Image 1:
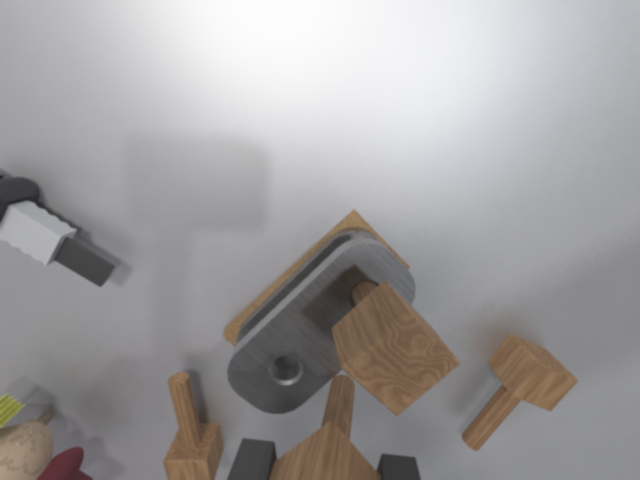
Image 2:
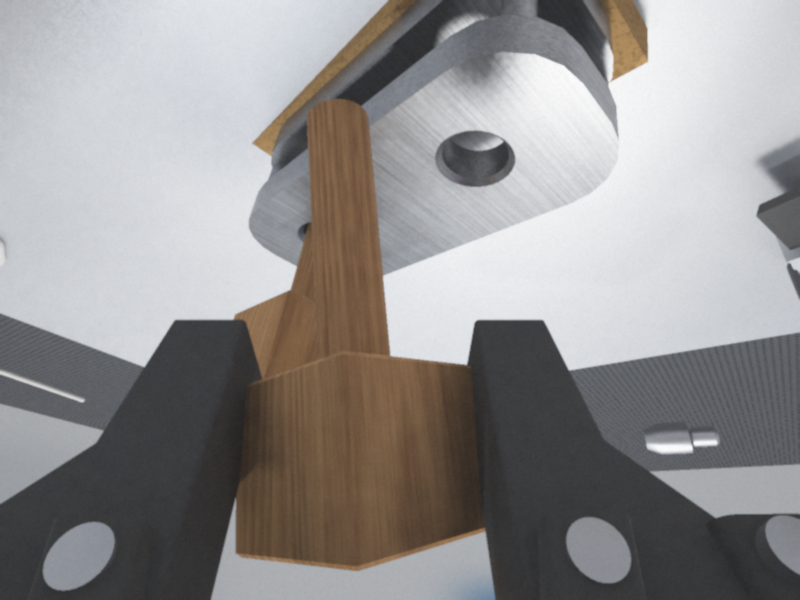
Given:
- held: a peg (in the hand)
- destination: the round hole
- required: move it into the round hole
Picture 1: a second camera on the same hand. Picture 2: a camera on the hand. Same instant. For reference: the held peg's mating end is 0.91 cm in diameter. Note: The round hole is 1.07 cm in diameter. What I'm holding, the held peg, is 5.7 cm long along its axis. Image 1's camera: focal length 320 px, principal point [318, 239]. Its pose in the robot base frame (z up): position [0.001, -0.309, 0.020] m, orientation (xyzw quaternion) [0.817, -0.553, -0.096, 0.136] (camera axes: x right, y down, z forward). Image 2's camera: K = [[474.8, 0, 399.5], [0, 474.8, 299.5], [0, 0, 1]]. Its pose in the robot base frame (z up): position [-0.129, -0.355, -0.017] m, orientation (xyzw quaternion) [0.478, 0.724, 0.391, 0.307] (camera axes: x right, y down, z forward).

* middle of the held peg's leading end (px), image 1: [342, 386]
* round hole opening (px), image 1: [285, 370]
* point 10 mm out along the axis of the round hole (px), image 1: [285, 389]
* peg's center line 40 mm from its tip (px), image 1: [327, 476]
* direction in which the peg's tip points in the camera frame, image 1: [0.17, -0.12, 0.98]
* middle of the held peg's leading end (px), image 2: [338, 121]
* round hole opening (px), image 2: [474, 160]
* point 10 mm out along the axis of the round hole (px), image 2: [469, 211]
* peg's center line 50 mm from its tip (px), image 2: [362, 477]
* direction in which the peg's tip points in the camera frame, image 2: [-0.10, -0.94, 0.32]
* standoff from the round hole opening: 1.3 mm
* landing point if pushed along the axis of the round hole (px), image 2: [339, 114]
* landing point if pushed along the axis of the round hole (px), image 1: [342, 383]

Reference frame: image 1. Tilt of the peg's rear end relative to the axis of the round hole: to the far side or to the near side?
near side

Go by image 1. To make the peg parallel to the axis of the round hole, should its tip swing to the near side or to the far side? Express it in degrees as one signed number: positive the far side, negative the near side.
-8.9

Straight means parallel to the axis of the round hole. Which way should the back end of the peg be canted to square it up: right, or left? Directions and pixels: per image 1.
It should be canted right.

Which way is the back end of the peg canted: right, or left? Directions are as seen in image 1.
It's canted left.

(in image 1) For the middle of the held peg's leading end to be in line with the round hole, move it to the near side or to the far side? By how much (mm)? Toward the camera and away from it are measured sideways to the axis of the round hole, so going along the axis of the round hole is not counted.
near side, 8.5 mm

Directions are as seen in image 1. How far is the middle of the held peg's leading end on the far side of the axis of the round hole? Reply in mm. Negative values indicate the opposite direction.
8.5

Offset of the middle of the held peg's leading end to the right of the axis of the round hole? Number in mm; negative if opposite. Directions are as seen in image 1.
20.4

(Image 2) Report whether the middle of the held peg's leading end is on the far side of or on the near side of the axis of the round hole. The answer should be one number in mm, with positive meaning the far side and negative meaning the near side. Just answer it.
-3.9
